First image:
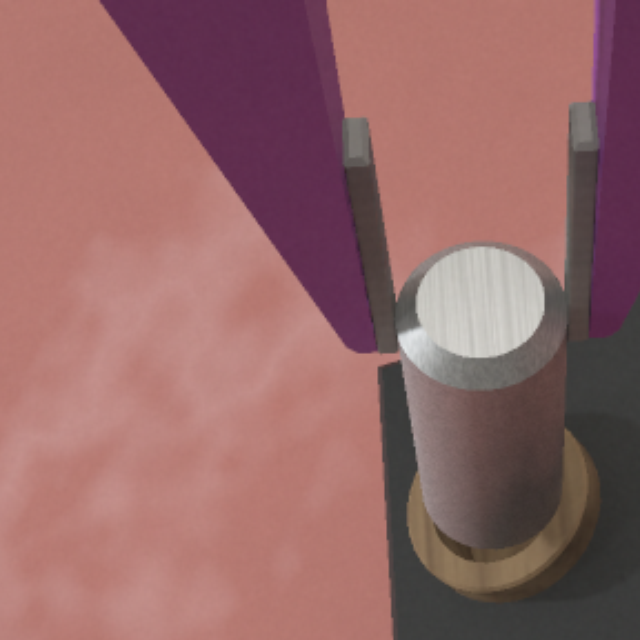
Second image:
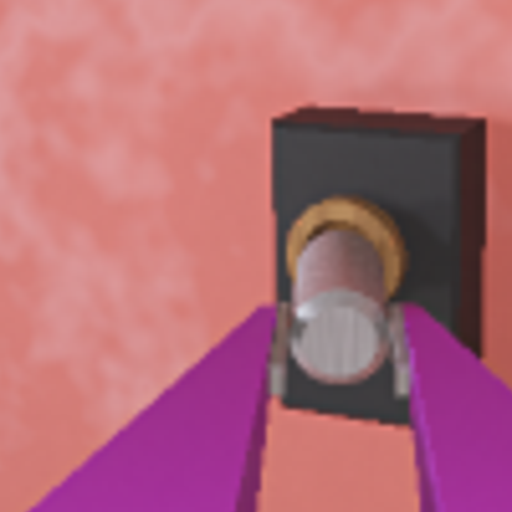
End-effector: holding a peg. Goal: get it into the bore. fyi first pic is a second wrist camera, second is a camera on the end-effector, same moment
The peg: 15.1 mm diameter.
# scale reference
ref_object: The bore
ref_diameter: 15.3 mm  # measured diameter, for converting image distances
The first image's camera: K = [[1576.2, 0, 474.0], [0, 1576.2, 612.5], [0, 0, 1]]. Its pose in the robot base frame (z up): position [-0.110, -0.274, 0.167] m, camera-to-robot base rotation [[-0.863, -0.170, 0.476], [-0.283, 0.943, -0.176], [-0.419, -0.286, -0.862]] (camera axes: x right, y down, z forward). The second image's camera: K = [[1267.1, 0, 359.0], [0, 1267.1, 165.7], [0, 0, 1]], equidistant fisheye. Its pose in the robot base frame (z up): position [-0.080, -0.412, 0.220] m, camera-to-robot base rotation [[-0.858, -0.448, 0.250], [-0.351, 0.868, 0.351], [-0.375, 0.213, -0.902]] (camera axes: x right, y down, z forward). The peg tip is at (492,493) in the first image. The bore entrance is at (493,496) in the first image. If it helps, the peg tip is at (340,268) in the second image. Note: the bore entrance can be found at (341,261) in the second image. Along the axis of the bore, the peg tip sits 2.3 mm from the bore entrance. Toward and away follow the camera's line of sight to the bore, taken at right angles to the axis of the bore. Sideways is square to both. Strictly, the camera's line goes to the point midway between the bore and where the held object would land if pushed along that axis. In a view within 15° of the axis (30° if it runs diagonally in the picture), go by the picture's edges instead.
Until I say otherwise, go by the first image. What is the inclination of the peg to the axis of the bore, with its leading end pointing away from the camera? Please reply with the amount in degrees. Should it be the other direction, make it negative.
14
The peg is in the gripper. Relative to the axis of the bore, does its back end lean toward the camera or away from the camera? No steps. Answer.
toward
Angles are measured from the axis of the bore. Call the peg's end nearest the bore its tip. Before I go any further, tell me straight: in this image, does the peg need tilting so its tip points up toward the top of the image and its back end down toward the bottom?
Yes
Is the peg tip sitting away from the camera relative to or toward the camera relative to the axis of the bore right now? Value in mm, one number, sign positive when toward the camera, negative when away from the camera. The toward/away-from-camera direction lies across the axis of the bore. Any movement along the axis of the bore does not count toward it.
1.0
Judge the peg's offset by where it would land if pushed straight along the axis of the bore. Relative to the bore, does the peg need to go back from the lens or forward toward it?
Back from the lens, 1.0 mm.
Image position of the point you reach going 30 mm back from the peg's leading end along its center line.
(483,349)
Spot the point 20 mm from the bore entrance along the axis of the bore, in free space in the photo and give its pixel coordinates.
(411,425)
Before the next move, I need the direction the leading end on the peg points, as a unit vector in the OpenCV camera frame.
[0.04, 0.36, 0.93]
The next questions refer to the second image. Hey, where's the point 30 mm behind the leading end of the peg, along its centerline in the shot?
(340,324)
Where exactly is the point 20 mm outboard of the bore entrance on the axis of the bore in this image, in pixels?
(294,295)
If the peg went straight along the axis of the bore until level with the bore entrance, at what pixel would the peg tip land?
(345,265)
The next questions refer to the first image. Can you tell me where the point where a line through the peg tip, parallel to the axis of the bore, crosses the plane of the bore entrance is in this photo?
(501,500)
